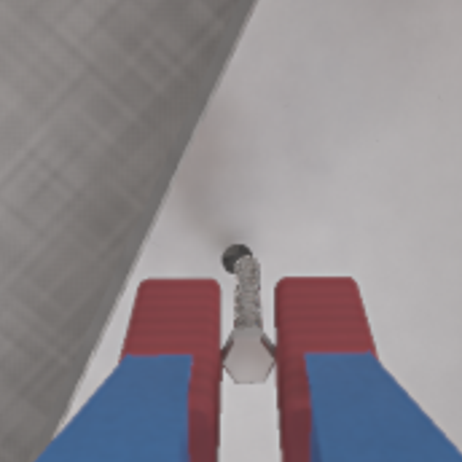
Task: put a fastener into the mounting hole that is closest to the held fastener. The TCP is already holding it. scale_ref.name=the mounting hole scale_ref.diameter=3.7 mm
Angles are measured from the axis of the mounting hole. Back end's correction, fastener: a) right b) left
a
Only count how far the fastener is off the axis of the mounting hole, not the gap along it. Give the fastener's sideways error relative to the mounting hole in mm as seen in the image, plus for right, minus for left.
+0.9 mm
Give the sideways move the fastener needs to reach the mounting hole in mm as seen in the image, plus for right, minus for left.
-0.9 mm
